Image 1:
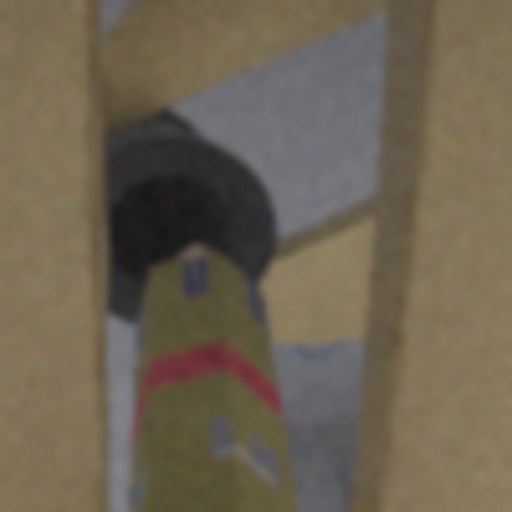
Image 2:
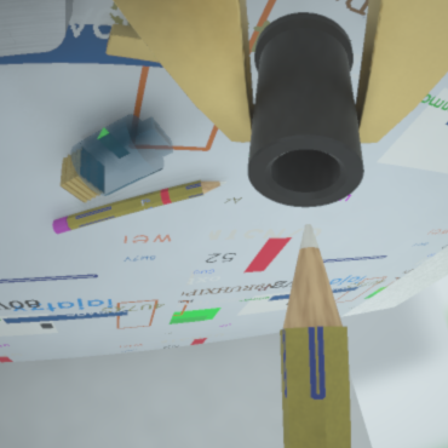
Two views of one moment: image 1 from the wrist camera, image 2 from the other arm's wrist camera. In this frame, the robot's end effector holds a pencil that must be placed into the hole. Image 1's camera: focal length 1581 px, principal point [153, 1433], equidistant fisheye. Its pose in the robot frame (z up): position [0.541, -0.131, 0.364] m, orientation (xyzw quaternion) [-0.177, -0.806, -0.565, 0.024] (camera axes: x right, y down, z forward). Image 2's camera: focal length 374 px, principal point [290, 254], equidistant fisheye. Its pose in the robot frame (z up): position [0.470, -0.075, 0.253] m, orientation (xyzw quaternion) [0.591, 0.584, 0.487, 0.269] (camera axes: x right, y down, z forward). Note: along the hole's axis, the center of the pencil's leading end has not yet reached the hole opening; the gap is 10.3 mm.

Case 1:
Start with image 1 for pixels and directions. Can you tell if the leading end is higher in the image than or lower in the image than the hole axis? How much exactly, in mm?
0.1 mm lower
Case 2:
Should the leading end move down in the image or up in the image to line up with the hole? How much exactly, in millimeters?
0.1 mm up
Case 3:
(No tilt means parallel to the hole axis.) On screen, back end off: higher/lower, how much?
Lower, 8°
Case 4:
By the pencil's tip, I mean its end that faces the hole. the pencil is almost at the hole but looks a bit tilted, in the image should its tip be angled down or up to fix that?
its tip should be angled down.
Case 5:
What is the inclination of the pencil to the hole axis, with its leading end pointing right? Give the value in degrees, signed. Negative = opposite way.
9
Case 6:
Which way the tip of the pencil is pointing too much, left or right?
It points too much to the right.
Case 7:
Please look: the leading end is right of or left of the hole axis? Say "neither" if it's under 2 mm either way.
neither
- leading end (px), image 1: [196, 251]
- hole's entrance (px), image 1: [172, 234]
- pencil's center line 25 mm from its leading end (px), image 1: [201, 339]
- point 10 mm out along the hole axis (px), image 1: [190, 250]
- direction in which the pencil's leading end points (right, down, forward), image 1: [0.01, -0.87, 0.50]
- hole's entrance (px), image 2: [305, 176]
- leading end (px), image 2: [308, 225]
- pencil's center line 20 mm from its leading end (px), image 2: [313, 348]
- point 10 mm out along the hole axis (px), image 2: [306, 224]
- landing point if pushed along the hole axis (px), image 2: [307, 175]
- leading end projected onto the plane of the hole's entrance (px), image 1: [177, 235]
